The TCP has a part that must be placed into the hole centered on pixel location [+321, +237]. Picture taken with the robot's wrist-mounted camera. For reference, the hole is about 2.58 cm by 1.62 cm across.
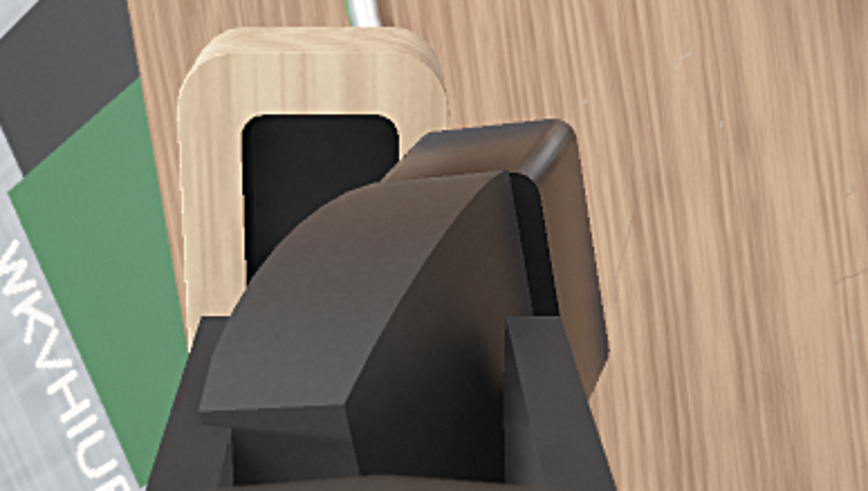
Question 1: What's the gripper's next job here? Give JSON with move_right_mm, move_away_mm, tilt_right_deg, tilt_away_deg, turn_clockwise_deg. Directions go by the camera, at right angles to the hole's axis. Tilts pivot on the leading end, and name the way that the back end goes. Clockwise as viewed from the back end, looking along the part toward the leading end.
{"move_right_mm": -19.3, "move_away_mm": 1.4, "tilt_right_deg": 18, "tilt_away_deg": -5, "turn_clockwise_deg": 11}
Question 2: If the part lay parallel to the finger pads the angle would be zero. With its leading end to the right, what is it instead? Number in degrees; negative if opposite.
18
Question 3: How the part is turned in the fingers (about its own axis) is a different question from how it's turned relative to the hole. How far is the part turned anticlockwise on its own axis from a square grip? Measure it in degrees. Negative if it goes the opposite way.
12
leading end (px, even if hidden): (516, 248)
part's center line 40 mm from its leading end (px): (392, 440)
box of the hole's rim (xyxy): [240, 114, 399, 353]
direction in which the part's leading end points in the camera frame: [0.30, -0.44, 0.85]
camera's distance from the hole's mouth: 17.3 cm
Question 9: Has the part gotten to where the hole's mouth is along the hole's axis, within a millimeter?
no
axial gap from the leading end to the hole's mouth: 15 mm
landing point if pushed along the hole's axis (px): (505, 209)
